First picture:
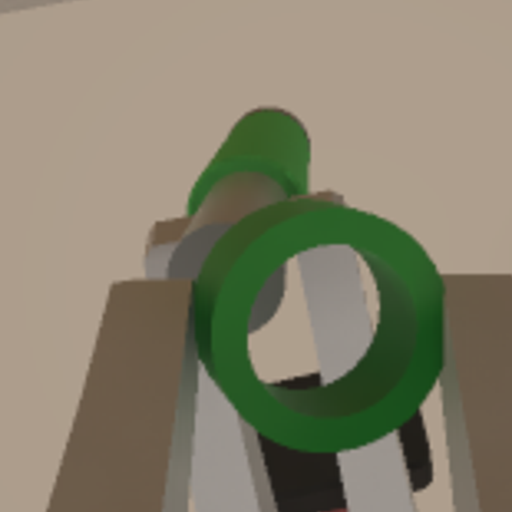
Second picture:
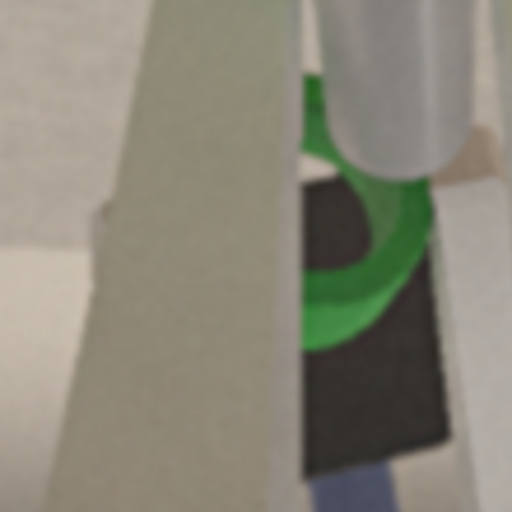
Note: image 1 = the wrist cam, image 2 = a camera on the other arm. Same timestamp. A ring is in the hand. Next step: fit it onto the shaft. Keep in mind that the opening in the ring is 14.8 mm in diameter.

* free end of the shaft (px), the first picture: [225, 281]
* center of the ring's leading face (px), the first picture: [302, 311]
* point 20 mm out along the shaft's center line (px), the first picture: [208, 333]
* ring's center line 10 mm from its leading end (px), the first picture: [332, 331]
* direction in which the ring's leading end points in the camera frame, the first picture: [-0.28, -0.15, 0.95]
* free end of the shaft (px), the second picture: [400, 110]
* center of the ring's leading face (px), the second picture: [315, 185]
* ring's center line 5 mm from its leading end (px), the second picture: [303, 207]
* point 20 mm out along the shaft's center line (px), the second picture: [404, 208]
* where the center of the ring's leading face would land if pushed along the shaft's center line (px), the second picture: [308, 141]
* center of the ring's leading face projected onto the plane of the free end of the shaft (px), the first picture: [303, 290]
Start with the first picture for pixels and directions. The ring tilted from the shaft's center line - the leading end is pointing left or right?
left
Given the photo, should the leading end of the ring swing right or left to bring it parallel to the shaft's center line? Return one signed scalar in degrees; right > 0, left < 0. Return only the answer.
14.9
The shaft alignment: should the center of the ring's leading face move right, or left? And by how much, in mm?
left, 8 mm
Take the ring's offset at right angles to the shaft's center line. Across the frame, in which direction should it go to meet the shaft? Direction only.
left
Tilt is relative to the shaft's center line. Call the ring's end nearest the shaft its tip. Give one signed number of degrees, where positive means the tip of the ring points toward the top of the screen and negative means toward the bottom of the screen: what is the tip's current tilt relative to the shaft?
-3.7
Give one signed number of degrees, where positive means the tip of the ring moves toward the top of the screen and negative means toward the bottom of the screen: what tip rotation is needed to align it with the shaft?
3.7
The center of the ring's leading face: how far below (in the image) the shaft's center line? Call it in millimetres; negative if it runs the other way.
1
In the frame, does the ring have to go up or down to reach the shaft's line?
It has to go up in the frame.
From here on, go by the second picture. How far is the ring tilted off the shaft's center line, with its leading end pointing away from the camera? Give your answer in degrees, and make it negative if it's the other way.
-2.0
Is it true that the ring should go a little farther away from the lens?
Yes
